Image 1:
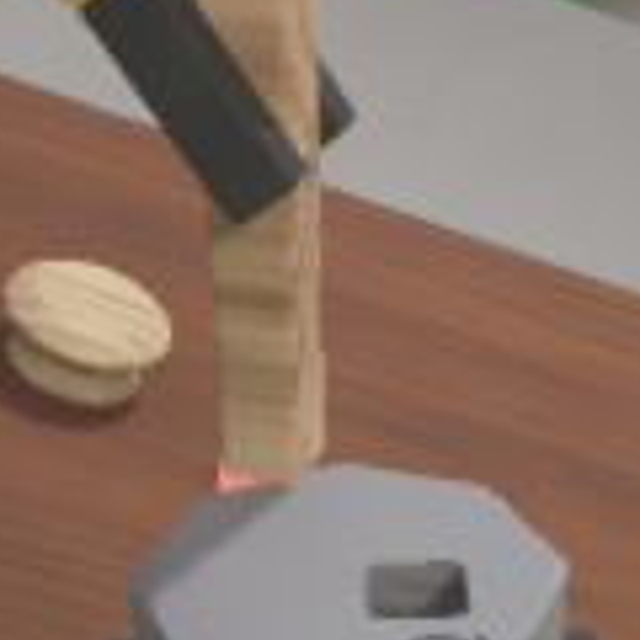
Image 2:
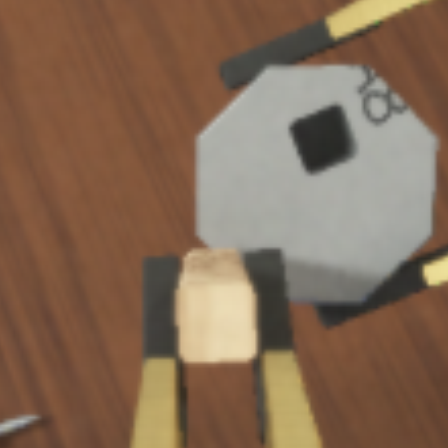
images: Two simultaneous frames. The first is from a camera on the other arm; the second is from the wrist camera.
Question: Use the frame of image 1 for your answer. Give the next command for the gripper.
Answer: Swing the gripped square piece's tail end 3° to the far side, pivoting on its tip. Roll it 19° counterclockwise, as seen from its tail end. Move the gripped square piece 13.5 mm right and 24.5 mm to the near side. Then slide it straight in.

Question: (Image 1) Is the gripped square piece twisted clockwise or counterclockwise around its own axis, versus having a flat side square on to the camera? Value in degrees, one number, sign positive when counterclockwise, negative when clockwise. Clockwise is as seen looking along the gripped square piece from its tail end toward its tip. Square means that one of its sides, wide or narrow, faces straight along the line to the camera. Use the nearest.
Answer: -21
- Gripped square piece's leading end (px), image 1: [273, 459]
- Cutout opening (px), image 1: [416, 589]
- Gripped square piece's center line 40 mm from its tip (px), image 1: [258, 56]
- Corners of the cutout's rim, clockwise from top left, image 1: [364, 563], [464, 560], [472, 616], [366, 619]
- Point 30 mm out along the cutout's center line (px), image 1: [421, 263]
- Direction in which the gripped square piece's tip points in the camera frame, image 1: [0.05, 0.76, 0.65]
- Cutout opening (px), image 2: [324, 139]
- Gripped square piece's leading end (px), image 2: [213, 275]
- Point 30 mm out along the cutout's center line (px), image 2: [337, 141]
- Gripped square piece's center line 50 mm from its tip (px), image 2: [215, 314]
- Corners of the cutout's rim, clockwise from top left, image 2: [286, 124], [340, 101], [361, 155], [307, 177]
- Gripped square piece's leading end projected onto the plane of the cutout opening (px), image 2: [213, 275]
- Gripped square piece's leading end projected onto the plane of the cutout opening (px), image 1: [273, 463]
